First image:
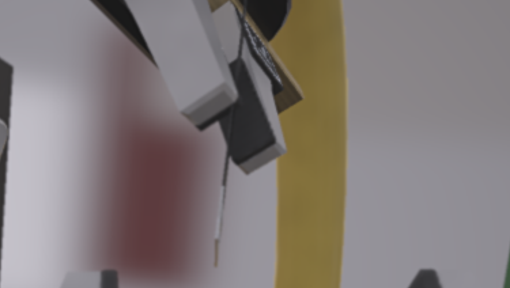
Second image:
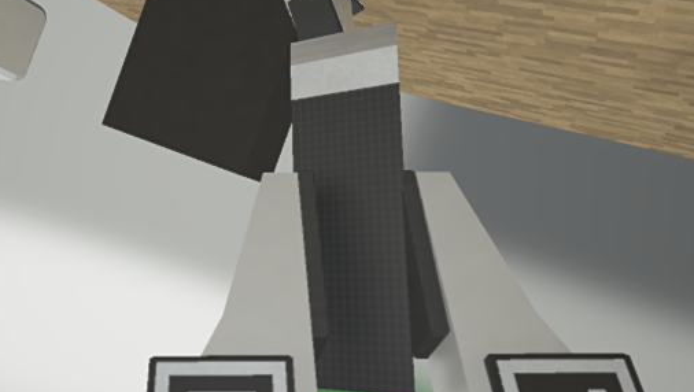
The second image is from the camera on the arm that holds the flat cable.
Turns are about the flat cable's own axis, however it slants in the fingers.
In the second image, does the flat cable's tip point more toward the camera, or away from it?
Away
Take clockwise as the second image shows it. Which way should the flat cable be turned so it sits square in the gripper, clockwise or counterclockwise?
Clockwise
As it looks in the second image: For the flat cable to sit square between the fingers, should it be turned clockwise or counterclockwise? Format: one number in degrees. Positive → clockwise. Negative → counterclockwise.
+30
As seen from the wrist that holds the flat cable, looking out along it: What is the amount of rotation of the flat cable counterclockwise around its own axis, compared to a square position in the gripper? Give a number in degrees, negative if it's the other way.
+30
